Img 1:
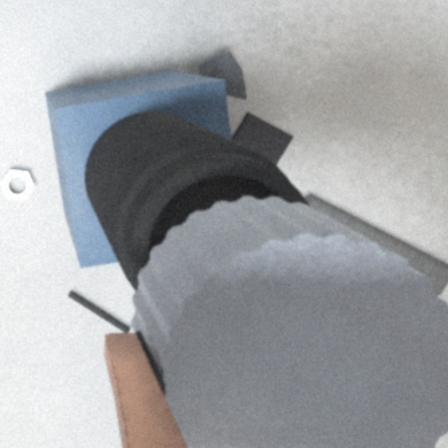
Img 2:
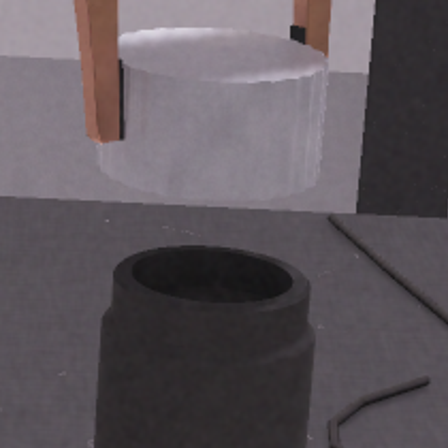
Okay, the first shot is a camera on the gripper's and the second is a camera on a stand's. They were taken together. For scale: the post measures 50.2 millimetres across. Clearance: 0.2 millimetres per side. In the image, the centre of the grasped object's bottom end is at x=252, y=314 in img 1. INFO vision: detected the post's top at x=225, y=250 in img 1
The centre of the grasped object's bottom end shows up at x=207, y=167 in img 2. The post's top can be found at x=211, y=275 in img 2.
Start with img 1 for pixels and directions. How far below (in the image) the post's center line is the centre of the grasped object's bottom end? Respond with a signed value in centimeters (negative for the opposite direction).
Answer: 0.69
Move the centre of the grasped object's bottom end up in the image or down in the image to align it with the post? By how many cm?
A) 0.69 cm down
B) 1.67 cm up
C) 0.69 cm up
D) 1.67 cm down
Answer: C
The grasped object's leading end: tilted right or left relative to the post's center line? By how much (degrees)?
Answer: 0 degrees
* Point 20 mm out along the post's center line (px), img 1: x=251, y=276
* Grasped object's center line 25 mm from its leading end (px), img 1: x=299, y=366
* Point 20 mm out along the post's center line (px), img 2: x=217, y=200
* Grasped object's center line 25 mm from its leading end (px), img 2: x=214, y=72
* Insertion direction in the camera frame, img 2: [-0.04, 0.95, 0.30]
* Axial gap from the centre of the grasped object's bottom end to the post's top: 2.64 cm
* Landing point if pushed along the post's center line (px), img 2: x=200, y=266
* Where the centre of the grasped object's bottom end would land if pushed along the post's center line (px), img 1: x=217, y=274
